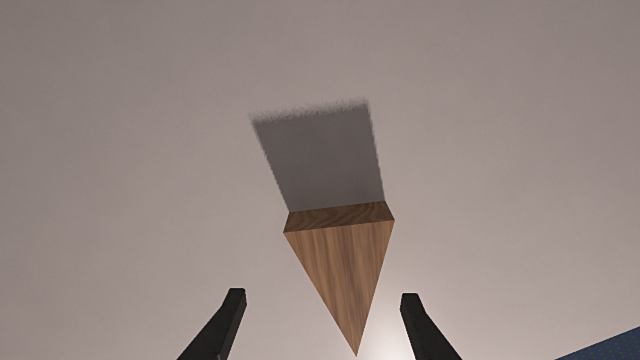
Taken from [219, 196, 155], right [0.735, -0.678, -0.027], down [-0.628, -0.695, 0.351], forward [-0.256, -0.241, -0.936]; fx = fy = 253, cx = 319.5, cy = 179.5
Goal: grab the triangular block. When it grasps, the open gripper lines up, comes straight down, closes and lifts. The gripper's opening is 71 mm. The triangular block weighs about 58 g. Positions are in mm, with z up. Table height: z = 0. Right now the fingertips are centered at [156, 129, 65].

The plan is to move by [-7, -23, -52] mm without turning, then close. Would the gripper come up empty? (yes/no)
no
